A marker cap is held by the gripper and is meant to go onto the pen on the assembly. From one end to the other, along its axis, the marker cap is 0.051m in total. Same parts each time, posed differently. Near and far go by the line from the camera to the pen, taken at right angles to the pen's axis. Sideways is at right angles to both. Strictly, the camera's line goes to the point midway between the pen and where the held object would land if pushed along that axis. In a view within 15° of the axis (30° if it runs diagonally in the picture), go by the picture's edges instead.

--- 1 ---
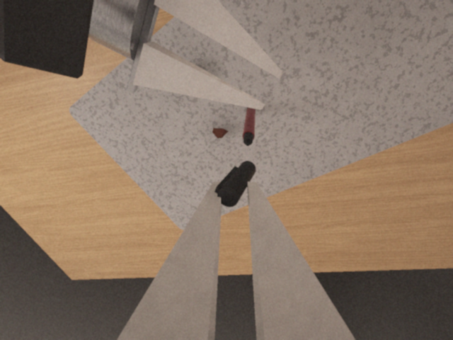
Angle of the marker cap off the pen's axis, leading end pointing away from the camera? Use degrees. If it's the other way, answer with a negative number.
10
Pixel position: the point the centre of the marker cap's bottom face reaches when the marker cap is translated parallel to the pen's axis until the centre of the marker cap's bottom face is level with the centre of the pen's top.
[249, 151]

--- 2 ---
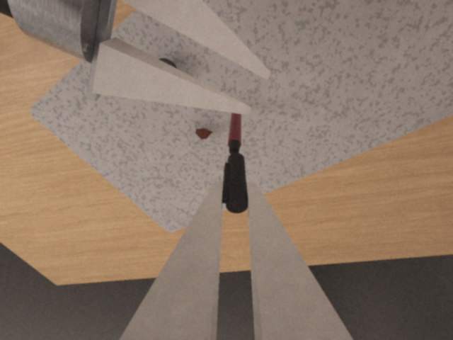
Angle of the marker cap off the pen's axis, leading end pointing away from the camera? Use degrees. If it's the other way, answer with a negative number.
-1
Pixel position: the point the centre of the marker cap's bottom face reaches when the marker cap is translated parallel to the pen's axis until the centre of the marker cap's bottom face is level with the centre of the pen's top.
[236, 155]

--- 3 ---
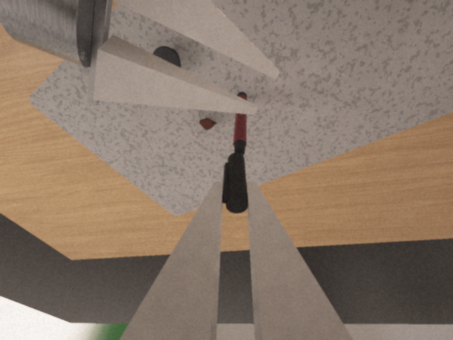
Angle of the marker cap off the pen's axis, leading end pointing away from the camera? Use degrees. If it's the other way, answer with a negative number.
6
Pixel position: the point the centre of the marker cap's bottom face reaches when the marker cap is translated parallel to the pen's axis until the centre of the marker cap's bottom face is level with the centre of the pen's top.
[236, 157]

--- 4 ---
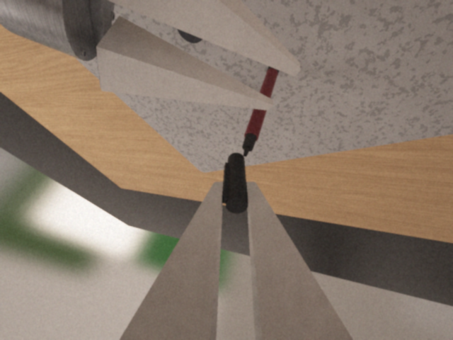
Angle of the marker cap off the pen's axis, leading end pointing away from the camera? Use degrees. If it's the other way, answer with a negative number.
24
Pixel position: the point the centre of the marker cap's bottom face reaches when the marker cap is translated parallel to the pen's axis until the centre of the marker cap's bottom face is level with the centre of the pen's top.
[237, 156]

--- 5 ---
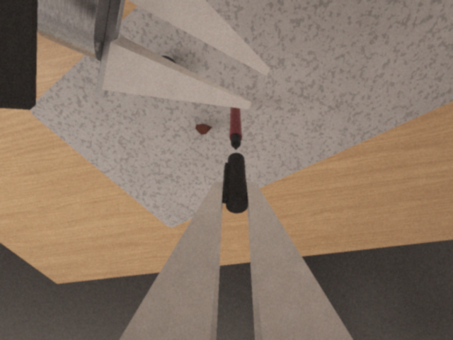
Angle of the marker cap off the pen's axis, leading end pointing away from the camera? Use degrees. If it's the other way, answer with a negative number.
0
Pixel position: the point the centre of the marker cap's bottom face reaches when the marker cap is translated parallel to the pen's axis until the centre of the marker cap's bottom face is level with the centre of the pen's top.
[235, 148]

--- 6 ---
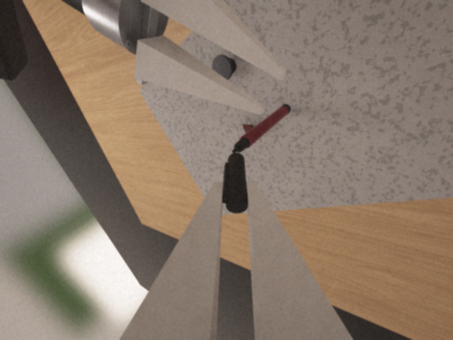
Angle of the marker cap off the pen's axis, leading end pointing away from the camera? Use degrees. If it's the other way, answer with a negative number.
22
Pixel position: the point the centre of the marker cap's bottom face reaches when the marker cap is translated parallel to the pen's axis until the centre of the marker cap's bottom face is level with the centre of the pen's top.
[241, 155]
